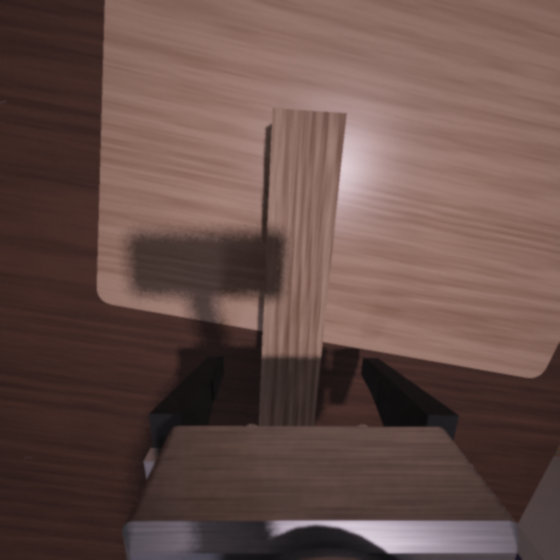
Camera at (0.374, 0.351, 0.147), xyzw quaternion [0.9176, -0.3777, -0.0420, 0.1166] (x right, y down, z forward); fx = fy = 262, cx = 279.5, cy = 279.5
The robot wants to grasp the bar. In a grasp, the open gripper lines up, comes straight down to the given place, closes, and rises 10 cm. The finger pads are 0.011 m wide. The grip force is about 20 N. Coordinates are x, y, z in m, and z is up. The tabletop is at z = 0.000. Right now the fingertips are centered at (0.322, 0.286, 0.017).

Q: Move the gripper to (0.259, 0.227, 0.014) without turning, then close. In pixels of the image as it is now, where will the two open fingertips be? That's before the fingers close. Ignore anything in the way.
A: (226, 481) and (344, 481)

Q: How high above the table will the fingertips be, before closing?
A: 0.014 m

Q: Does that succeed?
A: Yes

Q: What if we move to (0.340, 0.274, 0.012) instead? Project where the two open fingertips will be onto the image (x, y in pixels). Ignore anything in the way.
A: (262, 353) and (395, 354)

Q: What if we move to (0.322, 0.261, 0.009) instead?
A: (257, 384) and (384, 384)
